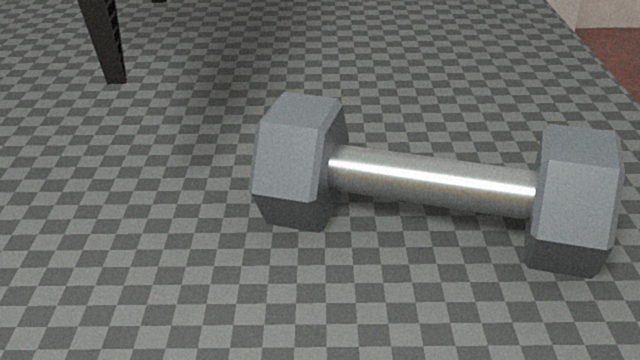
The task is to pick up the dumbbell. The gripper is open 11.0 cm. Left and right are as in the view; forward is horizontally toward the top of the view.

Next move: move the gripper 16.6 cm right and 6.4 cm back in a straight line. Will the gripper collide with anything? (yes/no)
no
